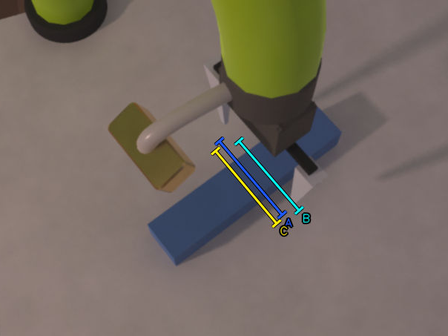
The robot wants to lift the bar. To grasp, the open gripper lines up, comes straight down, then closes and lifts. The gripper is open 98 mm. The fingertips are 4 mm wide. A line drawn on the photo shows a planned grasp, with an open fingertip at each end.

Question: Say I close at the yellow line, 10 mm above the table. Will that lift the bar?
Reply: Yes.
